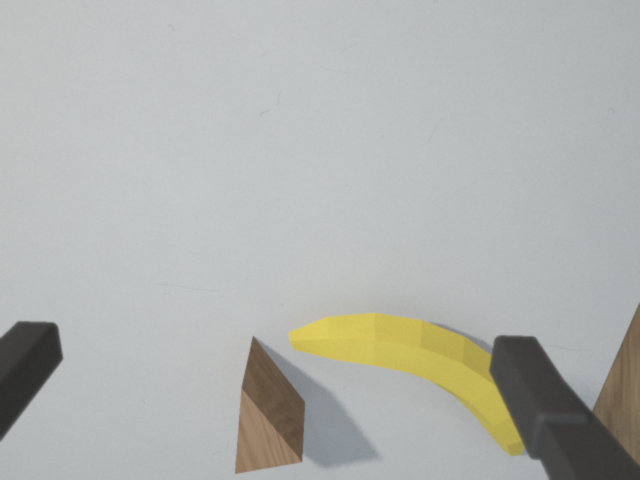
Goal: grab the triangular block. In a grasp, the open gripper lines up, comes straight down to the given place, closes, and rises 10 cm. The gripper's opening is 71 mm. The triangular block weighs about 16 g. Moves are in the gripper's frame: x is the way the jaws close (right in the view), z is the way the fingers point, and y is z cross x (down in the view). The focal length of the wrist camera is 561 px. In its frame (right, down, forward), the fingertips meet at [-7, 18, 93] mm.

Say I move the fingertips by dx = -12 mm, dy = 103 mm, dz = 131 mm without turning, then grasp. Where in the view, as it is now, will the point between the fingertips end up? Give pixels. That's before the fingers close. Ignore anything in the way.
[271, 385]

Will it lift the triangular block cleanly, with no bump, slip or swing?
Yes

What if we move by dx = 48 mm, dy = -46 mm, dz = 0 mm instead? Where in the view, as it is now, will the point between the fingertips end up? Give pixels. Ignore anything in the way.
[633, 70]

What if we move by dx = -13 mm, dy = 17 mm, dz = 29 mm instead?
[228, 339]
